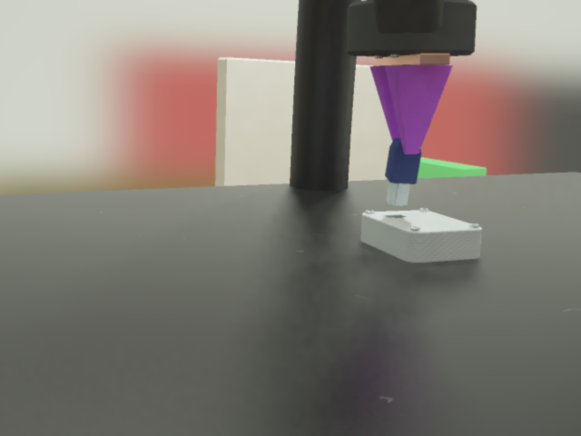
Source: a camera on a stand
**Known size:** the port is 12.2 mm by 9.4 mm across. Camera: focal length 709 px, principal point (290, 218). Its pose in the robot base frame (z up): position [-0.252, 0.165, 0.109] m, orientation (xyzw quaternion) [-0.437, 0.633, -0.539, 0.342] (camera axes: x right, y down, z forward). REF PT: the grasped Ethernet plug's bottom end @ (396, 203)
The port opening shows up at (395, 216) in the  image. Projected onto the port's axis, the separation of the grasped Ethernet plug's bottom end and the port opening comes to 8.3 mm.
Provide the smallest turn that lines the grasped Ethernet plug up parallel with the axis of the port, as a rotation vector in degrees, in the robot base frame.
[0, 11, 0]
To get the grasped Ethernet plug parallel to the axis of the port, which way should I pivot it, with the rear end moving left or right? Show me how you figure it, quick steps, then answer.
Tip at (396, 203)
30 mm back along its center line: (404, 157)
If it were straight, that would be at (399, 155)
The difference has a component of 4.8 px right
At about 1.65 px/mm, that's 4.8 / 1.65 = 2.9 mm
Its rear end leans asin(2.9 / 30) = 6° that way, so its tip points left
=> Left
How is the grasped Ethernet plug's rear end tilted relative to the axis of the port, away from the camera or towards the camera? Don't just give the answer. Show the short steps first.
If it were straight, the grasped Ethernet plug would be seen about 81° from end-on
It's seen about 71° from end-on
Its rear end leans 81 - 71 = 10° towards the camera, so its tip points away from the camera
=> Towards
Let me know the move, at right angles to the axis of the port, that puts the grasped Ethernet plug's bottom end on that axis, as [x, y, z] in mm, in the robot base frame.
[0.0, 0.3, 0.0]
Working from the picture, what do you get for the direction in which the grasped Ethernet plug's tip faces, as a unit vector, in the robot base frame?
[0.20, -0.01, -0.98]
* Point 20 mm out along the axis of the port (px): (397, 184)
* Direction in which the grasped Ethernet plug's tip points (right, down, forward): [-0.11, 0.93, 0.36]
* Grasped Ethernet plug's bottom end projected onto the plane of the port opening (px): (395, 216)
